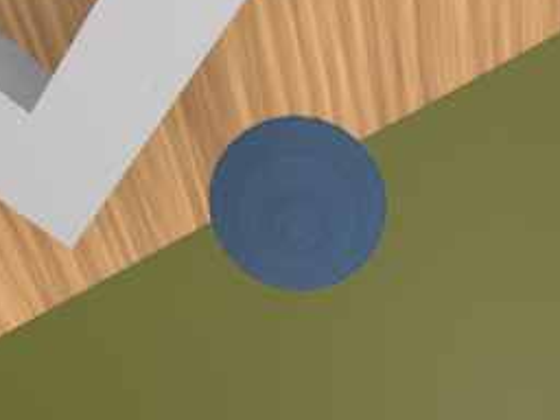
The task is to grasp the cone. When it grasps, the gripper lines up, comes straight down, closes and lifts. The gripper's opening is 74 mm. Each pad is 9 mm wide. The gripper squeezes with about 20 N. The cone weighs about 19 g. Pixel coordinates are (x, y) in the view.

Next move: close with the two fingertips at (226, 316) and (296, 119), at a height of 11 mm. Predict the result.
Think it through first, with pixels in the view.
Way in: clear.
The fingers overlap it by 5 mm from their tips.
They meet a corner or a slope.
That's too steep for friction to hold.
Answer: It slips out of the fingers as they lift.
